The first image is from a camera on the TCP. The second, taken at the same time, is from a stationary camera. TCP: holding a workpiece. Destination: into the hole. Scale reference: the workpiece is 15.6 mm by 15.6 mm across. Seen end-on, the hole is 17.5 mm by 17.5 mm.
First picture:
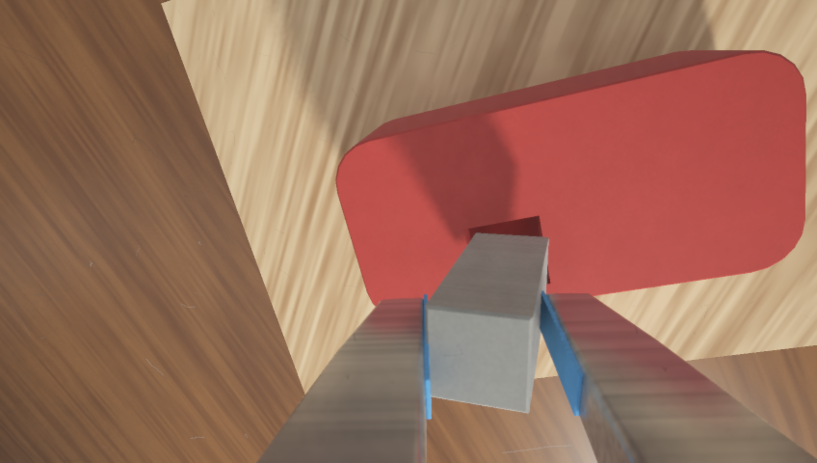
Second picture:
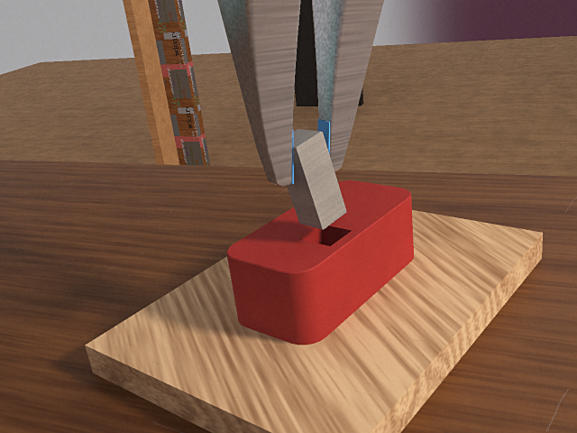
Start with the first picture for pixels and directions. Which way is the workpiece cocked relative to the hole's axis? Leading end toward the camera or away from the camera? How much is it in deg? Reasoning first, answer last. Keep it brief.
Leading end at (510, 268)
30 mm back along its center line: (488, 328)
If it were straight, that would be at (521, 342)
The difference has a component of 15.1 px toward the camera
At about 5.25 px/mm, that's 15.1 / 5.25 = 2.9 mm
Its back end leans asin(2.9 / 30) = 6° that way, so its leading end points away from the camera
Answer: 6° away
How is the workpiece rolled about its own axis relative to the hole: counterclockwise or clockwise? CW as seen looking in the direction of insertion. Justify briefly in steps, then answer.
Across its leading end, its midline runs from (478, 265) to (545, 270)
Matched to the hole, that would run from (478, 271) to (544, 264)
So it's rolled about 11° clockwise
Answer: Clockwise
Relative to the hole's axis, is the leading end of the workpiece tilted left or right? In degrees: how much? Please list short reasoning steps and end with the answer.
Leading end at (510, 268)
30 mm back along its center line: (488, 328)
If it were straight, that would be at (521, 342)
The difference has a component of 31.1 px left
At about 6.09 px/mm, that's 31.1 / 6.09 = 5.1 mm
Its back end leans asin(5.1 / 30) = 10° that way, so its leading end points right
Answer: 10° right
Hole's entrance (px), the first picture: (507, 256)
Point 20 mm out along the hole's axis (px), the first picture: (512, 295)
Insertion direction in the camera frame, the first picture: [0.13, -0.34, 0.93]
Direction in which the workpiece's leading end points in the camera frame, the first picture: [0.32, -0.27, 0.91]
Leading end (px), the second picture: (323, 218)
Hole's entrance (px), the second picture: (325, 234)
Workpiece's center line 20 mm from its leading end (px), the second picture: (310, 179)
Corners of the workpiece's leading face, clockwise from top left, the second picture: (301, 223), (323, 207), (345, 213), (323, 229)
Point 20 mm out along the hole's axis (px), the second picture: (321, 194)
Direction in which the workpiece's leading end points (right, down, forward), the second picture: [0.30, 0.85, 0.44]
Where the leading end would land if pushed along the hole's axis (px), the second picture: (325, 234)
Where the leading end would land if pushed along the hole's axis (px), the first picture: (508, 254)
